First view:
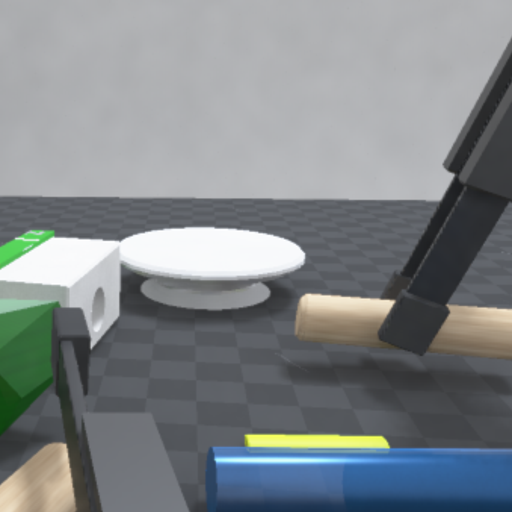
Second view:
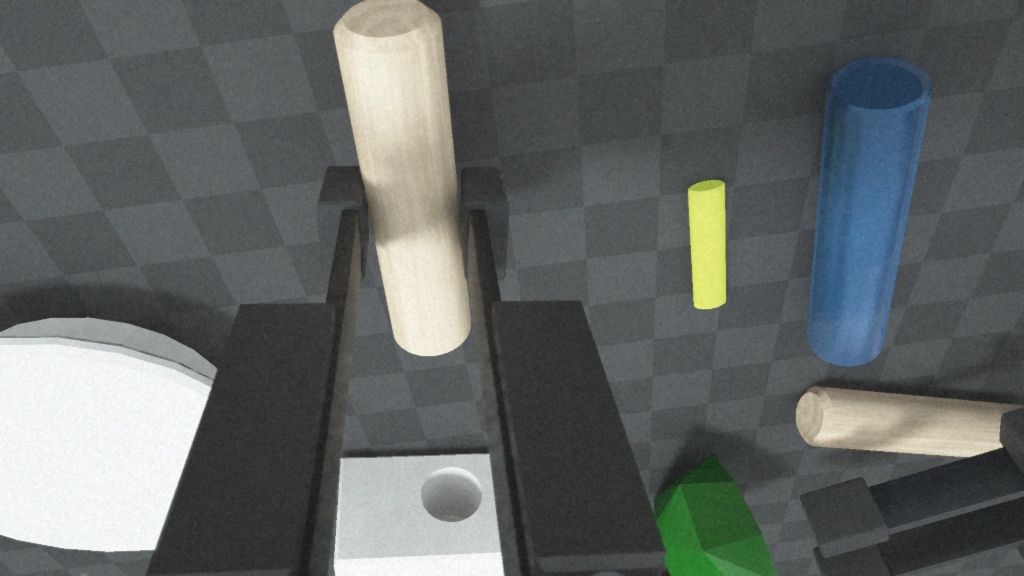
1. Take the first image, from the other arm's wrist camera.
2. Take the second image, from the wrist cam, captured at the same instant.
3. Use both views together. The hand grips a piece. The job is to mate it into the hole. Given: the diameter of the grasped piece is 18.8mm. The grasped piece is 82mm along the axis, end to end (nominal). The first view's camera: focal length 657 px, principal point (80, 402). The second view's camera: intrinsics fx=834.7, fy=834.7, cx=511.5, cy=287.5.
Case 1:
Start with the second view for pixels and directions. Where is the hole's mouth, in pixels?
(451, 494)

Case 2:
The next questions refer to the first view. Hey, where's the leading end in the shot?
(298, 317)

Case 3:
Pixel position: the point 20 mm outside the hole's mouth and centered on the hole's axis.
(143, 313)

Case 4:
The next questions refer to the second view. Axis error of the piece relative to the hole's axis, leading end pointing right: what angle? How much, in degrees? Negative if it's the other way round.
6

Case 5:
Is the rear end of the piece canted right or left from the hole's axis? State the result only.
left

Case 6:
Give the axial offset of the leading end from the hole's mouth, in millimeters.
82.4 mm

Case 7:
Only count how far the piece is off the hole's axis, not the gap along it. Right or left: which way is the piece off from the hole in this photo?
It's off to the left.

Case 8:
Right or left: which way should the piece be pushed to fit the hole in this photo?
It should be pushed to the right.

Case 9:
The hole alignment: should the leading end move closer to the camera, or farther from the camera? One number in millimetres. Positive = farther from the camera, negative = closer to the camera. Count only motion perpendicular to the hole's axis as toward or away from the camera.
2.8

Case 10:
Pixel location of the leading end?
(432, 331)

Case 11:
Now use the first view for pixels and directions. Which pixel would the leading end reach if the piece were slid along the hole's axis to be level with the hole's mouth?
(102, 299)

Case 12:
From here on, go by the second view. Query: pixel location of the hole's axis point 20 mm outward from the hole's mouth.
(453, 460)

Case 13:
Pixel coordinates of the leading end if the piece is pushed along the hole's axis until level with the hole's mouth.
(430, 501)

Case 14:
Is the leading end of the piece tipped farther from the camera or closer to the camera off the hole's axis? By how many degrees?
closer, 1 degree

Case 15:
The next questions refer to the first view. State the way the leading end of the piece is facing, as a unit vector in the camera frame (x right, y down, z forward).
[-0.98, -0.11, 0.19]

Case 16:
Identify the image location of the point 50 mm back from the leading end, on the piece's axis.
(431, 328)

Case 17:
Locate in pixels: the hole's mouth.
(98, 309)

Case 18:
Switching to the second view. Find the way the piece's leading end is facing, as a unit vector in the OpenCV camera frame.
[0.03, 0.70, 0.71]

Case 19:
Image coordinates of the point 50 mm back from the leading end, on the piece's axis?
(408, 165)

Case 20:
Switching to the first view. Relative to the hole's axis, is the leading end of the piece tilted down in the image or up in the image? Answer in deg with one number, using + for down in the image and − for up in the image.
0

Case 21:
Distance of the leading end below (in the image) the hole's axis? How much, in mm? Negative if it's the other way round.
-4.4

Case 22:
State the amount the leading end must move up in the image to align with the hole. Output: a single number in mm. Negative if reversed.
-4.4
